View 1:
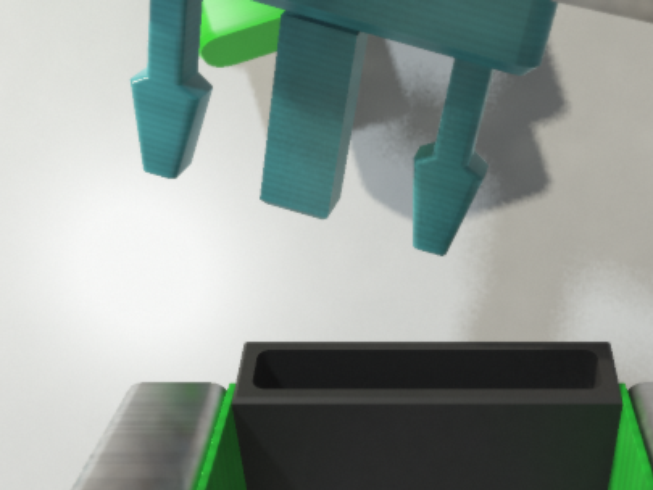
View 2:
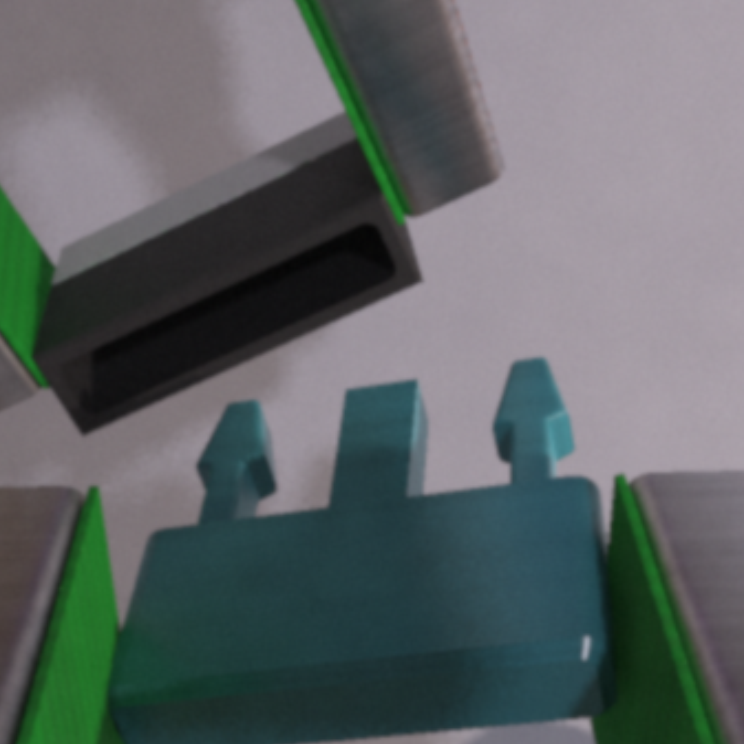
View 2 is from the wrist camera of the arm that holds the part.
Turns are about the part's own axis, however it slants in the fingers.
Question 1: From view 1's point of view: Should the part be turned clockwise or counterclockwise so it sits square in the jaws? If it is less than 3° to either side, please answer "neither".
clockwise
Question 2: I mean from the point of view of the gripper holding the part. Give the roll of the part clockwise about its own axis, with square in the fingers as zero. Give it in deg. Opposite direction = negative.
-13
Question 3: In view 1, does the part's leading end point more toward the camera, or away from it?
away
